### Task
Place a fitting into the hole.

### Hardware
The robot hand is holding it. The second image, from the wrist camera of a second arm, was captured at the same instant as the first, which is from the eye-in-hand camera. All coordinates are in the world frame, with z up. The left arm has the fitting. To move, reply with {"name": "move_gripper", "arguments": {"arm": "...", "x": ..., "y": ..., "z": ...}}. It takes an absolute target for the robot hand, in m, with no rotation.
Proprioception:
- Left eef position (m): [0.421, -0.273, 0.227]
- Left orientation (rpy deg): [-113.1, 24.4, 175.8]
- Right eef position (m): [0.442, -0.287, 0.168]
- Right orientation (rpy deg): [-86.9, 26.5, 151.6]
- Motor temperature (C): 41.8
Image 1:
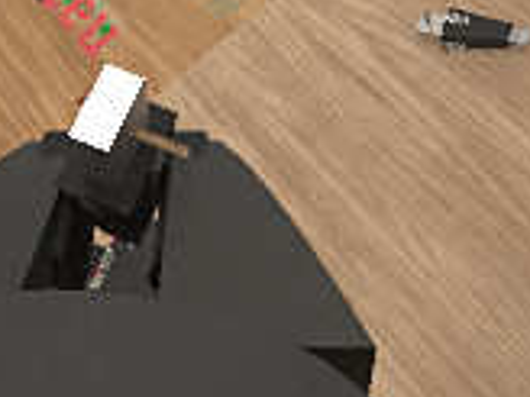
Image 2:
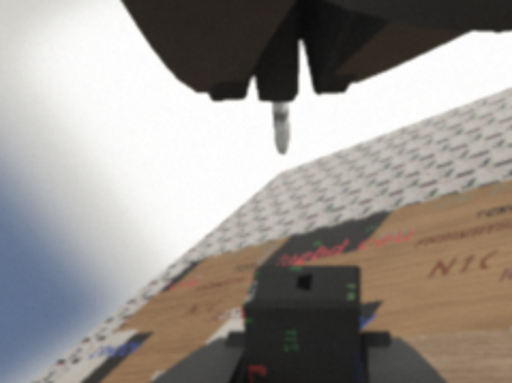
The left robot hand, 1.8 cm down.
{"name": "move_gripper", "arguments": {"arm": "left", "x": 0.421, "y": -0.273, "z": 0.209}}
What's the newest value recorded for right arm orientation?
[-86.9, 26.5, 151.6]
